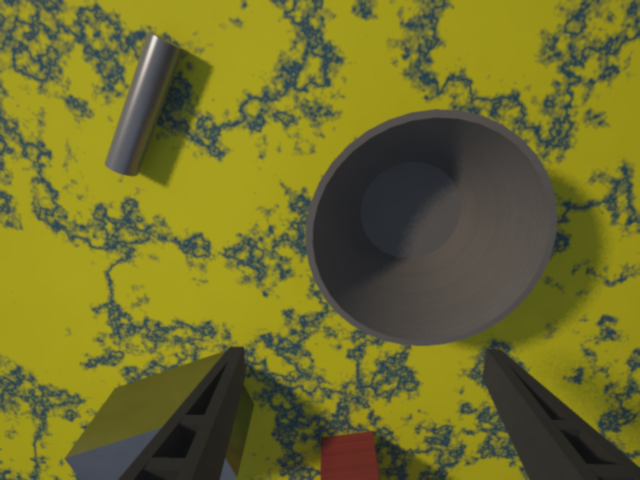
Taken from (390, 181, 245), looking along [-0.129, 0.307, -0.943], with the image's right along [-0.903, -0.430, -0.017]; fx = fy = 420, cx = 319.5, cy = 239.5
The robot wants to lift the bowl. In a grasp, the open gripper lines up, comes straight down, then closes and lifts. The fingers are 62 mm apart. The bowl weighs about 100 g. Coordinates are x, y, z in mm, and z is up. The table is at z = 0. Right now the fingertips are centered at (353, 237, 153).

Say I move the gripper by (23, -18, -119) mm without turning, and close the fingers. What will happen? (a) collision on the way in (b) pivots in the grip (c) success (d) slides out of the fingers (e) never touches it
b

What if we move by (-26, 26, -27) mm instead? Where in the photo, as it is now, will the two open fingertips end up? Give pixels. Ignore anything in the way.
(301, 398) and (480, 401)

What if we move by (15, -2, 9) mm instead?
(180, 355) and (446, 358)
